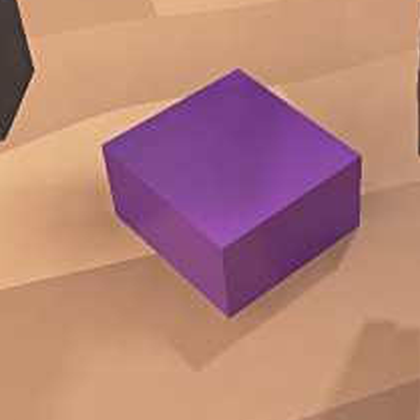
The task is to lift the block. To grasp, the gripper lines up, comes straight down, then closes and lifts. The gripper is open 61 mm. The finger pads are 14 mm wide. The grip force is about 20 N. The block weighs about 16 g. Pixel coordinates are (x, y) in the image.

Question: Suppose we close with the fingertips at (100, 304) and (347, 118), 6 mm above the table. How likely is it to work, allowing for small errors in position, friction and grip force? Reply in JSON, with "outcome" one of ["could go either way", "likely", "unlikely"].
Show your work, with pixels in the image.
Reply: Way in: clear.
The fingers overlap it by 12 mm from their tips.
Width at the pads: 31 mm
Once gripped, the pads press on it head-on.
Weight: about 16 g
Center of mass: (234, 186), 1 mm horizontally from the middle of where it's gripped
The pads can hold that.
Answer: {"outcome": "likely"}
